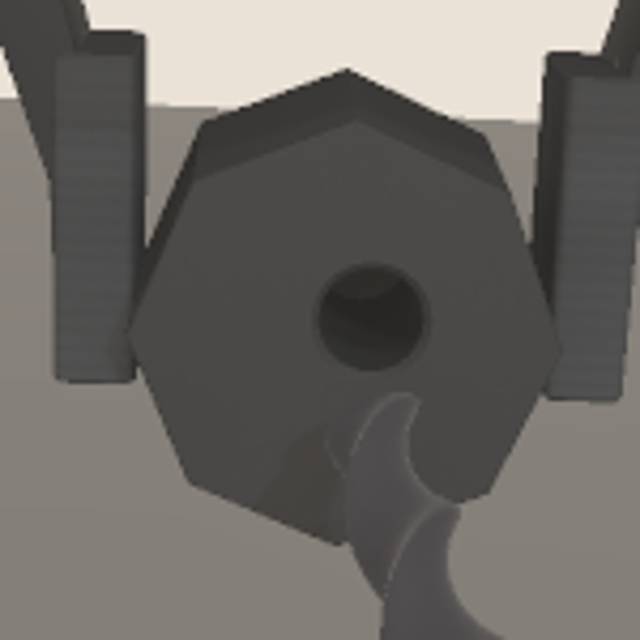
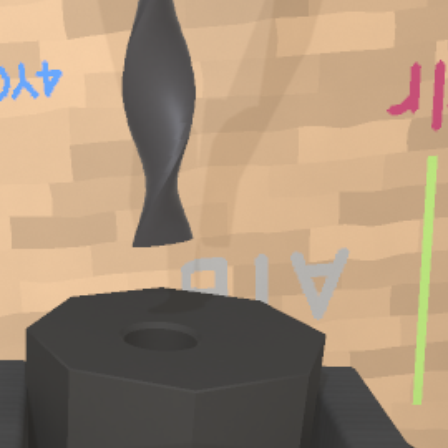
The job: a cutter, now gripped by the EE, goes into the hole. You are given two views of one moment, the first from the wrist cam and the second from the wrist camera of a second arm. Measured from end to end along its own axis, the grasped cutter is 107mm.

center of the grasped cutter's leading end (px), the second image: [163, 242]

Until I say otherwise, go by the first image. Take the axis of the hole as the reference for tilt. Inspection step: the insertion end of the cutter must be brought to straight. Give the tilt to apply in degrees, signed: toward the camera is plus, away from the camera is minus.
-4°

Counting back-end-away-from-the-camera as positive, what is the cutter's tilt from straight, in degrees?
4 degrees
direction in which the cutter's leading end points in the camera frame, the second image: [0.07, 0.95, 0.32]
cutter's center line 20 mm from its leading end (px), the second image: [158, 94]
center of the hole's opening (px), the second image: [160, 335]
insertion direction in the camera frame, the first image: [-0.05, -0.44, 0.90]
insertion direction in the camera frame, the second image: [-0.02, 0.93, 0.38]
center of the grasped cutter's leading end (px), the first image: [371, 421]
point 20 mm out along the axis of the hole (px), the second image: [169, 192]
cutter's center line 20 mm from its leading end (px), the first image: [399, 509]
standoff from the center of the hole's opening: 0.0119 m
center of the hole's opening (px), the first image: [371, 322]

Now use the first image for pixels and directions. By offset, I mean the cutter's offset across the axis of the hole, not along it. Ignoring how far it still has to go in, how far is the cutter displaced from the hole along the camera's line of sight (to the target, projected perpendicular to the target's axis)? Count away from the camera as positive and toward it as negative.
+6.0 mm

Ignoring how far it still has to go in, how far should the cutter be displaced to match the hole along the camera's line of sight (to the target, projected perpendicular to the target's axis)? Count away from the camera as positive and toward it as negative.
-6.0 mm
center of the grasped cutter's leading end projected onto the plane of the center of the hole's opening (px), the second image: [158, 321]
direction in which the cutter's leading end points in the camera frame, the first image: [-0.13, -0.49, 0.86]

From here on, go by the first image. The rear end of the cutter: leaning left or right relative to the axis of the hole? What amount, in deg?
4 deg right

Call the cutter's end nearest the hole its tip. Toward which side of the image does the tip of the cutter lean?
Left
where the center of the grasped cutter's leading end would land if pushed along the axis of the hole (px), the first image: [366, 382]

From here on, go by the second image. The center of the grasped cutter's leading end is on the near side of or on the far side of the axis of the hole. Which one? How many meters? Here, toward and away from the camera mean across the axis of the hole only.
0.0061 m to the far side

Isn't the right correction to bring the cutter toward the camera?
Yes
